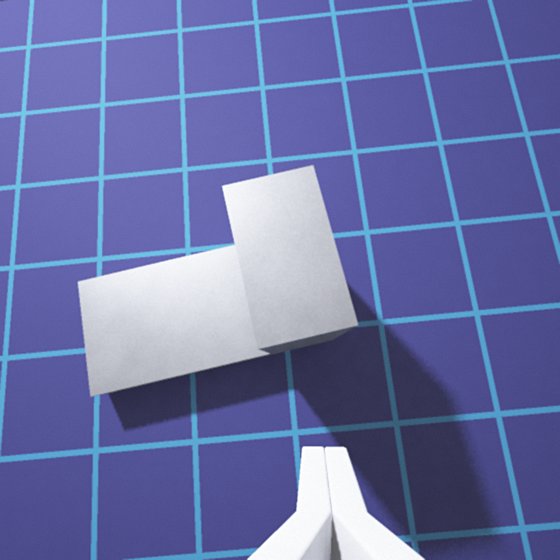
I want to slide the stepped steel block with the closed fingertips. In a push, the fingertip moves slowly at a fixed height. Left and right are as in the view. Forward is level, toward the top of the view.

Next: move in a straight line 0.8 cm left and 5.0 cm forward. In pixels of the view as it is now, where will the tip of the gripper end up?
(298, 316)

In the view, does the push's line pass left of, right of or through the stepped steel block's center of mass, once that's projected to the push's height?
Right of it

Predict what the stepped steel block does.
It slides, and turns counterclockwise by about 15° (seen from above).

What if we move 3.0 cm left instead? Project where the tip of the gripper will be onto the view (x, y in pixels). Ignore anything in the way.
(233, 468)

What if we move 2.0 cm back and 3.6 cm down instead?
(318, 495)

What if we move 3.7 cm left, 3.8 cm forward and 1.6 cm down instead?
(223, 351)
